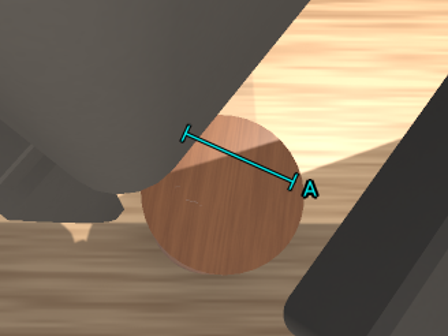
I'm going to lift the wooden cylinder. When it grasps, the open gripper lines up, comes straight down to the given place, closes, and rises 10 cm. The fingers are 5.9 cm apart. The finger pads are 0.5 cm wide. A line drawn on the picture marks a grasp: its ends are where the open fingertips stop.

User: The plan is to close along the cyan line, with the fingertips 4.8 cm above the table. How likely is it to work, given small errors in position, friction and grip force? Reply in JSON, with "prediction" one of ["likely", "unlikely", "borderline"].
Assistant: {"prediction": "unlikely"}
